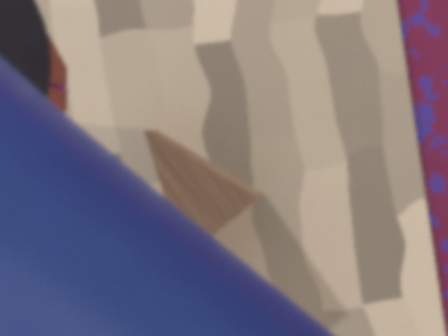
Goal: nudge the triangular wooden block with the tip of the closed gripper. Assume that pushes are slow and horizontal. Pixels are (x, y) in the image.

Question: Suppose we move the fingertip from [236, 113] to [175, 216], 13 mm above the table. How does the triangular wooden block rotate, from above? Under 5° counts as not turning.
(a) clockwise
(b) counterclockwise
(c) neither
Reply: b
